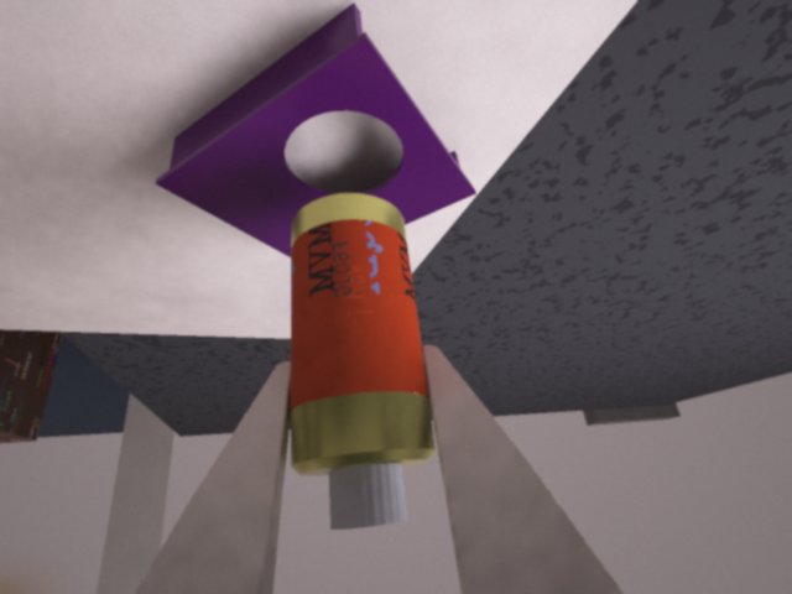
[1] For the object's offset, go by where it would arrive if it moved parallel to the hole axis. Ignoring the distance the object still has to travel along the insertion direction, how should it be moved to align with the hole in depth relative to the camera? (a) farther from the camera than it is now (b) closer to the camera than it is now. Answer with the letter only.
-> b
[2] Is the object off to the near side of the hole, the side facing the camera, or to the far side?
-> far
